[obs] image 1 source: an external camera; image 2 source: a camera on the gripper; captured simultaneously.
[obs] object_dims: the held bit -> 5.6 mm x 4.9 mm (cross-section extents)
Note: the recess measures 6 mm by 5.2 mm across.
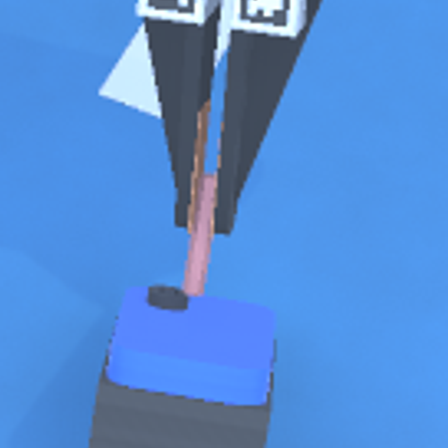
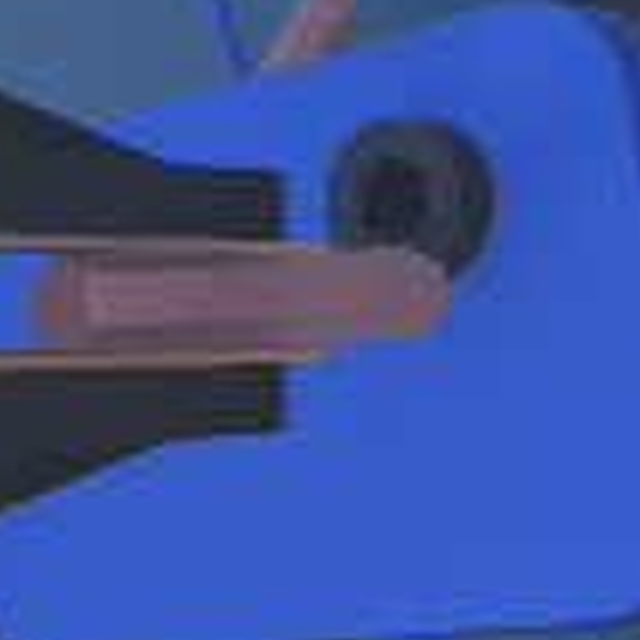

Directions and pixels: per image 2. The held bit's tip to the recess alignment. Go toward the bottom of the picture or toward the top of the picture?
Up

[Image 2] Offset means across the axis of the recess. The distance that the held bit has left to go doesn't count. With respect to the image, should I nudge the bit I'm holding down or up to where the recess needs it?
up

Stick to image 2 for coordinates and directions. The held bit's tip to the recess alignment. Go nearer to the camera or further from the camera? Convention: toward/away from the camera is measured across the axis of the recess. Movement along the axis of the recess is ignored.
Further

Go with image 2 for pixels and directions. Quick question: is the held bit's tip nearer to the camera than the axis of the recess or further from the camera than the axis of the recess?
Nearer

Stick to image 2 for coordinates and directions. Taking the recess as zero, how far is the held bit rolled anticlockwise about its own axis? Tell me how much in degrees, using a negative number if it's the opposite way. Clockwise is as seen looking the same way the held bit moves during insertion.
0

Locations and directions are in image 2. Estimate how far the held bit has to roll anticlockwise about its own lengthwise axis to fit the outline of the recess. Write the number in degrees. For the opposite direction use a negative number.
0
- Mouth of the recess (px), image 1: (169, 291)
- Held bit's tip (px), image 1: (192, 293)
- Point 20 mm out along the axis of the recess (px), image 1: (180, 218)
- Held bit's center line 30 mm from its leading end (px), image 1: (210, 183)
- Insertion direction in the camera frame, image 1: [-0.11, 0.96, 0.25]
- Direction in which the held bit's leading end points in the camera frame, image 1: [-0.11, 0.96, 0.25]
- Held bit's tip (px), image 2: (417, 291)
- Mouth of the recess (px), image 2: (391, 201)
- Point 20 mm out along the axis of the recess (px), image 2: (186, 196)
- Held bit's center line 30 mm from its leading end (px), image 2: (88, 305)
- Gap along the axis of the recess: 0.2 mm
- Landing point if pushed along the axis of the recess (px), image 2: (418, 291)
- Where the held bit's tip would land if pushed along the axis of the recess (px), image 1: (192, 294)

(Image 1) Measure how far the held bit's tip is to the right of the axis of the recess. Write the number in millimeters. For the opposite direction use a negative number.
6.1
